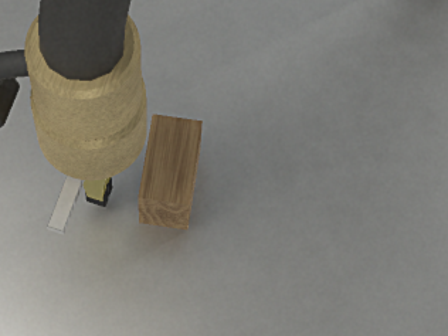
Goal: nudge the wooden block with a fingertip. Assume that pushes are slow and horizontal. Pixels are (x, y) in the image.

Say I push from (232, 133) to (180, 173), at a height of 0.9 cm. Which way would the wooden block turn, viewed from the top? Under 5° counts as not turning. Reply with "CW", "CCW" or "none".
CCW
